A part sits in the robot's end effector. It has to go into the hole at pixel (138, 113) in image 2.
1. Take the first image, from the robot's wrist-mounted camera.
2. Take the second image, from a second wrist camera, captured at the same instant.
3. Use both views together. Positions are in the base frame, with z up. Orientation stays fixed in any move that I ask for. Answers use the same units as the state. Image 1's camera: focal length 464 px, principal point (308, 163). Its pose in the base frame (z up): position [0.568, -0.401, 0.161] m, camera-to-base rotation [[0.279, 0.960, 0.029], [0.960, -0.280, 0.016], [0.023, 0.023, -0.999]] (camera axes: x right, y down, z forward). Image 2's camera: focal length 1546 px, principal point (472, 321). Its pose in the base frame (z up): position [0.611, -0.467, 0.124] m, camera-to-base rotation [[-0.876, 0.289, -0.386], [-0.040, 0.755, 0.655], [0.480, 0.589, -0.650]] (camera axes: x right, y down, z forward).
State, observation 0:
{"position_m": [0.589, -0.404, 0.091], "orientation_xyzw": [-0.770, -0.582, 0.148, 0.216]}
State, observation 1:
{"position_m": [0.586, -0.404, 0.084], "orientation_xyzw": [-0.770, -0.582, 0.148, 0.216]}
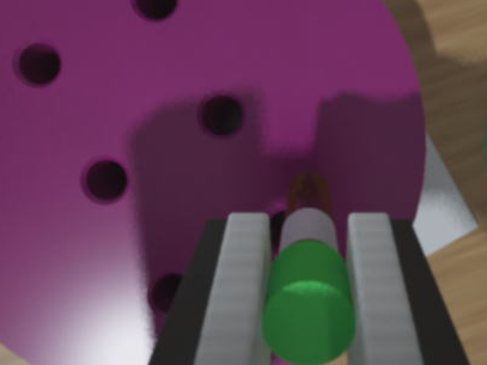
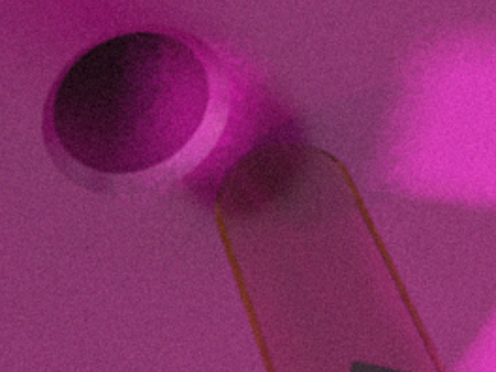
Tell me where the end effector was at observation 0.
[0.589, -0.404, 0.091]

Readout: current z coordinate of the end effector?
0.084

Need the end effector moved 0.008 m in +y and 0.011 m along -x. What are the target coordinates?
[0.575, -0.396, 0.084]

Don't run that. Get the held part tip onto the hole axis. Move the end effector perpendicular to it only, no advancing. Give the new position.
[0.595, -0.413, 0.084]
